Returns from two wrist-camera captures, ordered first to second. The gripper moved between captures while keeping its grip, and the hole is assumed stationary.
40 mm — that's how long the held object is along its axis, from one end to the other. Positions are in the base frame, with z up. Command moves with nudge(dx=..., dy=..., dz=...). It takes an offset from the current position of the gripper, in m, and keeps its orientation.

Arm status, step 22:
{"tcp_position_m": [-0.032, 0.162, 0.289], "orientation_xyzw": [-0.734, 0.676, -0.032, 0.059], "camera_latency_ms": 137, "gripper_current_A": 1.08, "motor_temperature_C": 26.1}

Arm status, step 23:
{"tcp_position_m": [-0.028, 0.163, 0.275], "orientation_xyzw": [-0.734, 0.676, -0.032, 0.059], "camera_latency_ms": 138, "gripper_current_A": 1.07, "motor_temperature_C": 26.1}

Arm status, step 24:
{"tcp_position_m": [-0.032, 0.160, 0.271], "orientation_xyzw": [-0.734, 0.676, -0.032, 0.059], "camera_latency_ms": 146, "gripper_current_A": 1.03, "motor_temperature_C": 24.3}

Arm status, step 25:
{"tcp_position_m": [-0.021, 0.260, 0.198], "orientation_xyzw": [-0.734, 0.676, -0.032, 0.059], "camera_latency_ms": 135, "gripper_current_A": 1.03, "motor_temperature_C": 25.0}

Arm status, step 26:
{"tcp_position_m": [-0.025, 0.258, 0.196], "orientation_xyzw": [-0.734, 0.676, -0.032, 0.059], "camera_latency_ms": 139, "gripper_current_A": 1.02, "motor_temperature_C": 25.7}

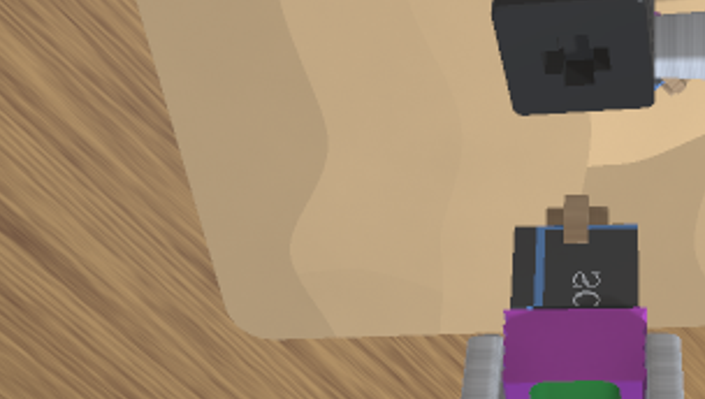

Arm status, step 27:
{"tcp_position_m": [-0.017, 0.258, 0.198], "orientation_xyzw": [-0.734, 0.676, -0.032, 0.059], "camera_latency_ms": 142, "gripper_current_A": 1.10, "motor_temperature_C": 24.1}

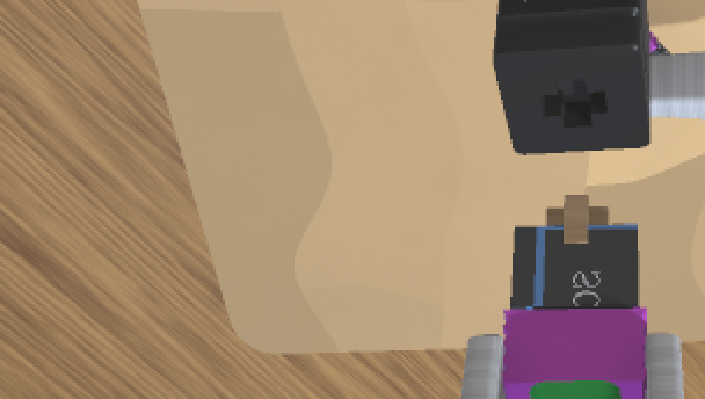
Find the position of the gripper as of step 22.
[-0.032, 0.162, 0.289]
